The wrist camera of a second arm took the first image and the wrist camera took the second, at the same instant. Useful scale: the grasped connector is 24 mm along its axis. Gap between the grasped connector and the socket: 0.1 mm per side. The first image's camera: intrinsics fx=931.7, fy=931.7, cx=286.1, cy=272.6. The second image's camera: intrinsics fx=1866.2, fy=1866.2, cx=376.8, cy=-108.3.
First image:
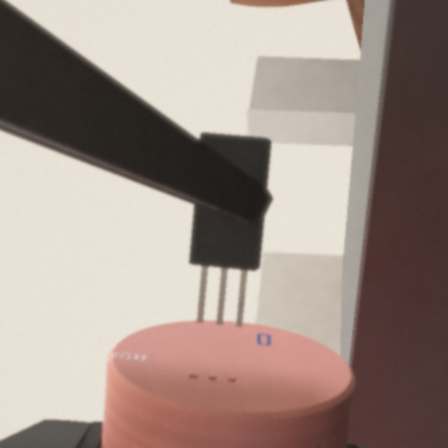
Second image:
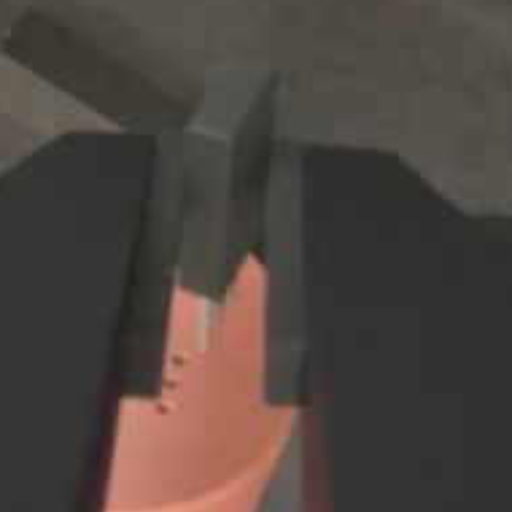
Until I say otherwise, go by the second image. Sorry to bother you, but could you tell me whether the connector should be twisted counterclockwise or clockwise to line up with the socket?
Counterclockwise
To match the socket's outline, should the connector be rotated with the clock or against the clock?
against
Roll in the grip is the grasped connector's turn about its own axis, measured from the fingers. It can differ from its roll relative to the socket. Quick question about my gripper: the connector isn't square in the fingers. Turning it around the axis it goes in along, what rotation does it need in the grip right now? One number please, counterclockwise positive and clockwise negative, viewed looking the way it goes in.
20°
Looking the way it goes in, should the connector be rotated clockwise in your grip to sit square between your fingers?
No
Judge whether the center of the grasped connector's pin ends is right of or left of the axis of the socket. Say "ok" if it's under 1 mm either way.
right
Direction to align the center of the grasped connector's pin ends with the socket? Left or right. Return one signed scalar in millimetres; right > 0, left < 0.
-2
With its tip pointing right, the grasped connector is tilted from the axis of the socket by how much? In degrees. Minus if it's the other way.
12
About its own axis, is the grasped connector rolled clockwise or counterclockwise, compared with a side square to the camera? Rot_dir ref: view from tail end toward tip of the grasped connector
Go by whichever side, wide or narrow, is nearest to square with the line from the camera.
clockwise
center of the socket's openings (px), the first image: (213, 378)
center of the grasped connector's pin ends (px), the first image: (219, 324)
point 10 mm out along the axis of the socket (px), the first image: (220, 306)
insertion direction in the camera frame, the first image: [-0.11, 0.95, 0.28]
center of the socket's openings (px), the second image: (172, 382)
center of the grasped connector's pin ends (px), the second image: (216, 325)
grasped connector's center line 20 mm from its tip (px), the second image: (230, 135)
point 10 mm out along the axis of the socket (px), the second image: (202, 303)
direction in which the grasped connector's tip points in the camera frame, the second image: [-0.10, 0.81, 0.58]
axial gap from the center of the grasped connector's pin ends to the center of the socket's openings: 8 mm
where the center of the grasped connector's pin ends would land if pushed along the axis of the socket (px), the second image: (192, 388)
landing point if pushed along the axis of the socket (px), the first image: (214, 383)
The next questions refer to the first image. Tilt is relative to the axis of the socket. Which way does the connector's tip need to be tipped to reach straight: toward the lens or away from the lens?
Away from the lens, by 12°.
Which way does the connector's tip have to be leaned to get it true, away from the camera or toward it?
Away
